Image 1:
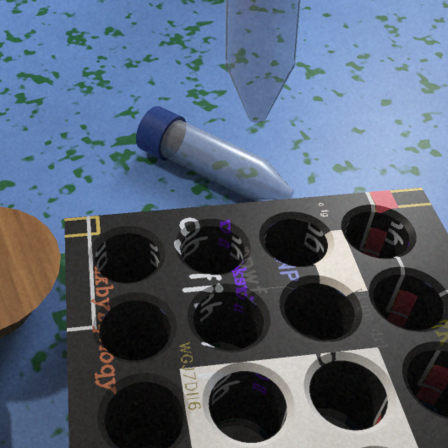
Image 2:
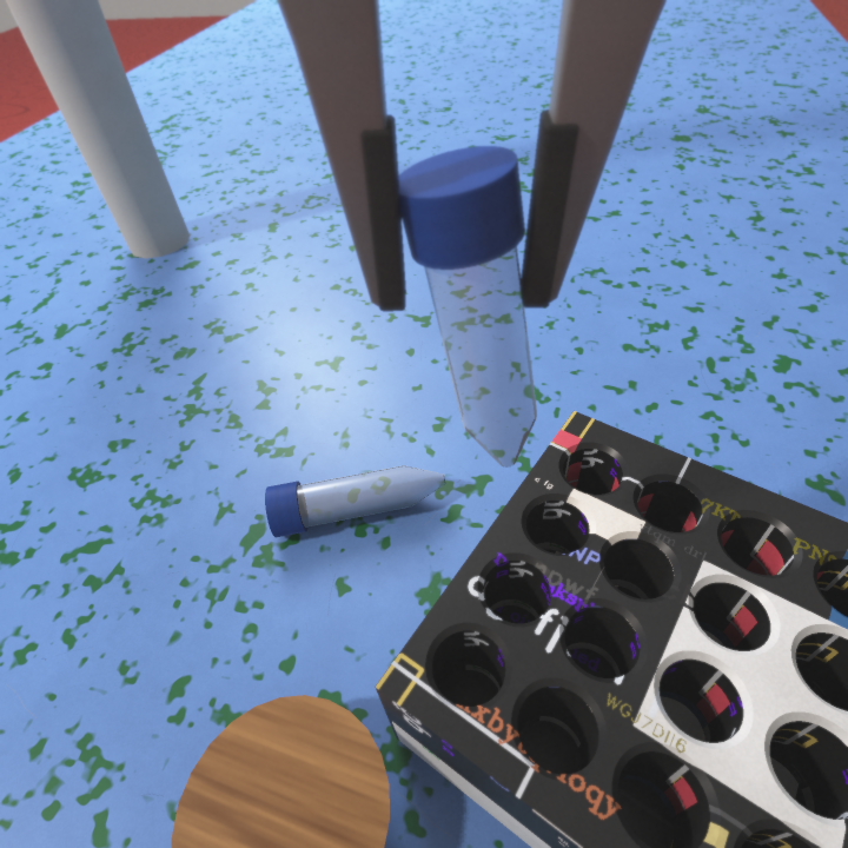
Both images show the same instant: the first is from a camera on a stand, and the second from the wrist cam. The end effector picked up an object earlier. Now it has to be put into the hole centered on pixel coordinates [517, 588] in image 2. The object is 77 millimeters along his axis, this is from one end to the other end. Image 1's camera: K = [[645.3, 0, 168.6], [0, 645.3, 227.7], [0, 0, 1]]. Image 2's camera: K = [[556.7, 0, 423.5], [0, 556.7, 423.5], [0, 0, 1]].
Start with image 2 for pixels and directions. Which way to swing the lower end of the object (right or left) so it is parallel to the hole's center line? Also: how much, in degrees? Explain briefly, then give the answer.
Lower end at (507, 460)
50 mm back along its center line: (477, 300)
If it were straight, that would be at (516, 306)
The difference has a component of 40.0 px left
At about 4.88 px/mm, that's 40.0 / 4.88 = 8.2 mm
Its upper end leans asin(8.2 / 50) = 9° that way, so its lower end points right
So: Left, 9°

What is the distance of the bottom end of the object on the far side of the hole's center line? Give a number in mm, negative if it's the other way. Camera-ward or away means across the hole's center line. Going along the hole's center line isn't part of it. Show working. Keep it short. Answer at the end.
Image 2: lower end at (507, 460), hole at (517, 588)
Image 1: lower end at (257, 118), hole at (212, 246)
Let g be the gap along the axis, d the offset away from image 2's camera, and s the offset to the right in image 2
s ≈ -5.6 mm
In image 2 it looks 32.2 mm out along the axis: 0.45 g + 0.89 d + 0.03 s = 32.2
In image 1 it looks 36.9 mm out along the axis: 0.66 g + 0.47 d - 0.58 s = 36.9
Solving: g = 39.2 mm, d = 16.5 mm
So: +16.5

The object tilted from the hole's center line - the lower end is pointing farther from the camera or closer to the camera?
Closer
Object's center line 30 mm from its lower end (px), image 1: (262, 13)
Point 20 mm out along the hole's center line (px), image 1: (216, 200)
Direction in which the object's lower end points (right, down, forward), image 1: [0.04, 0.79, 0.61]
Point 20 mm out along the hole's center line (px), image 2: (520, 554)
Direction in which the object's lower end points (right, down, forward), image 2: [0.22, 0.72, 0.66]
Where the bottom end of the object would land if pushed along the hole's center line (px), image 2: (502, 537)
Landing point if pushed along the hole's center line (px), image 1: (244, 214)

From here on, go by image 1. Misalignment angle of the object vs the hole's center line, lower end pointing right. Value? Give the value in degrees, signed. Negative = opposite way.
+4

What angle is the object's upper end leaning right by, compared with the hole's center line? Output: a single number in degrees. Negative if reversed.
-4

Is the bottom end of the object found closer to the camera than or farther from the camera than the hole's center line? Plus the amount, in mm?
Farther, 15.2 mm

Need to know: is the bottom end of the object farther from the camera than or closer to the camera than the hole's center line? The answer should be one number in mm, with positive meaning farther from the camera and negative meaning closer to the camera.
+15.2
